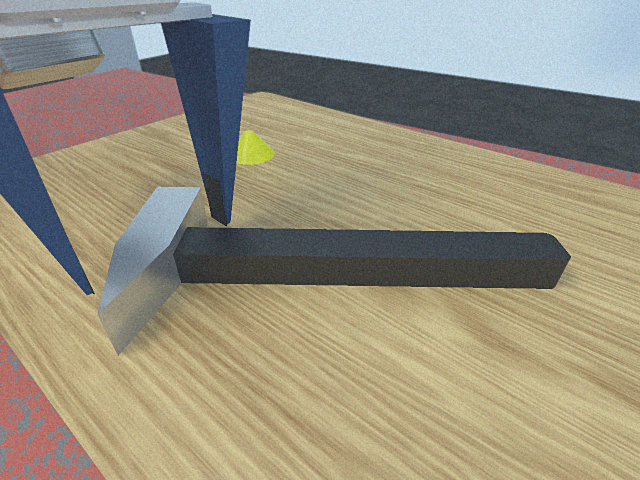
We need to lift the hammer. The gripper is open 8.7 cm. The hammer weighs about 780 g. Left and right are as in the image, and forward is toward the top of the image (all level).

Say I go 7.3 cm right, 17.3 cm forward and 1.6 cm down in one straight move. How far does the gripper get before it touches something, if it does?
About 1.8 cm
